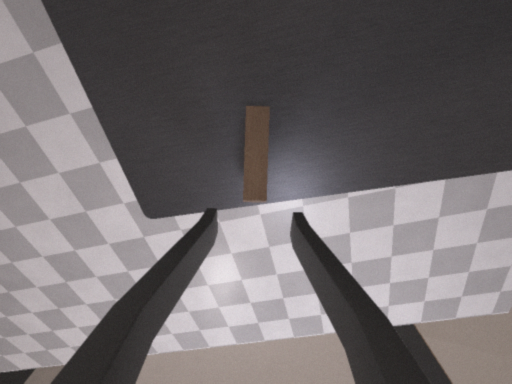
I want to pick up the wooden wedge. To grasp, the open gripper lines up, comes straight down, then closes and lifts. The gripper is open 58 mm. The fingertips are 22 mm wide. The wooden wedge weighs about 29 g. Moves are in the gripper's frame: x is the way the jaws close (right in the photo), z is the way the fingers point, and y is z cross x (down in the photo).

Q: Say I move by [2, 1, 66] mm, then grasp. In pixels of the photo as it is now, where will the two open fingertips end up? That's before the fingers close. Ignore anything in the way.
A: [231, 186] and [284, 189]

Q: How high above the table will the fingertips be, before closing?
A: 19 mm

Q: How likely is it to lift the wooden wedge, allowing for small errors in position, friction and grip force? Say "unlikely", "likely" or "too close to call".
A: likely

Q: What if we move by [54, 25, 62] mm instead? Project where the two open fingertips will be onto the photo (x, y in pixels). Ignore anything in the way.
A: [277, 209] and [329, 212]

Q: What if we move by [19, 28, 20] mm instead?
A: [243, 234] and [305, 237]
